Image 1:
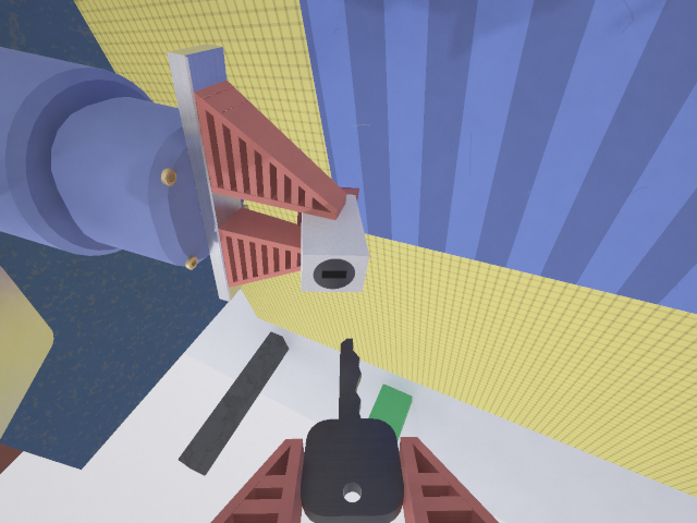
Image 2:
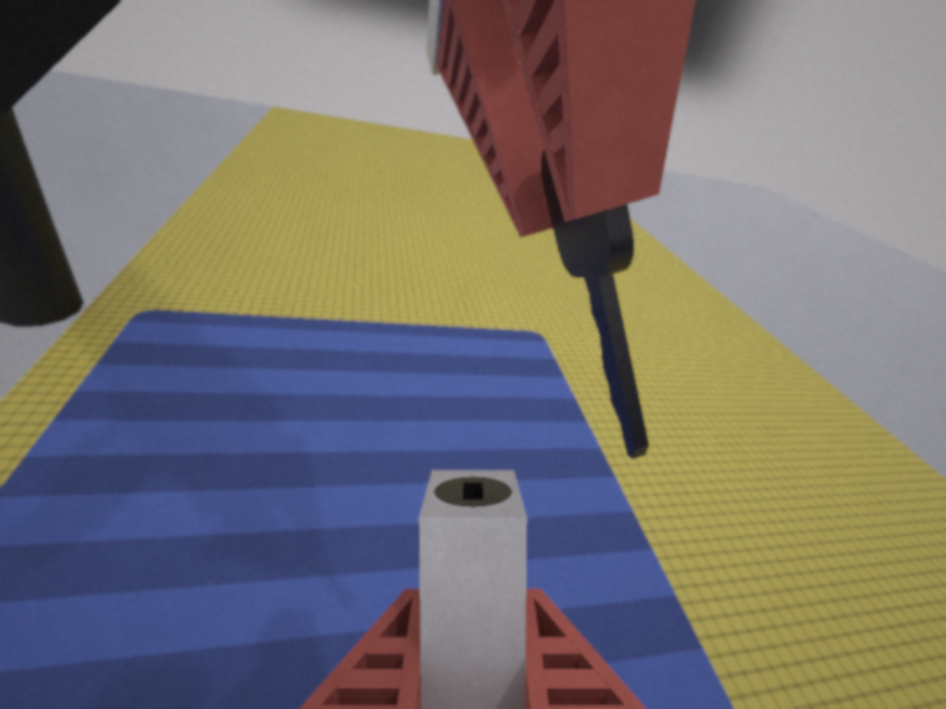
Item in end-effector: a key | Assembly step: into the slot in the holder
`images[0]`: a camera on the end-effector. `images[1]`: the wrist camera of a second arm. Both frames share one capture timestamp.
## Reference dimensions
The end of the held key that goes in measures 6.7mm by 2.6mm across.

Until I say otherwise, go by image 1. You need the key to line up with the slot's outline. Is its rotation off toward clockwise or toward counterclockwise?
It's off toward counterclockwise.

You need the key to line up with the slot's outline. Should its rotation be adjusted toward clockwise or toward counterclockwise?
It should be adjusted toward clockwise.

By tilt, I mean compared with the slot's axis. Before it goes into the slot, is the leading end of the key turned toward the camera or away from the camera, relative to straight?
away

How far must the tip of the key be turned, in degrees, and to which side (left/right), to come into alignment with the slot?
4 degrees, left

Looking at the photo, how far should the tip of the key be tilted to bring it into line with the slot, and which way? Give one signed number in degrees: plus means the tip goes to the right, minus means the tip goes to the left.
-4°

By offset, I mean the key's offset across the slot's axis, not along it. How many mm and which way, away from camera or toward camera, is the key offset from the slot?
31 mm away from the camera.

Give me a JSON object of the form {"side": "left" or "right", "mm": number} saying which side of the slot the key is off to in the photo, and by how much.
{"side": "right", "mm": 2}

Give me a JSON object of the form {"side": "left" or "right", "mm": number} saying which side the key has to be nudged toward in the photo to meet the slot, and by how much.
{"side": "left", "mm": 2}

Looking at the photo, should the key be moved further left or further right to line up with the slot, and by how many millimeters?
Further left, 2 mm
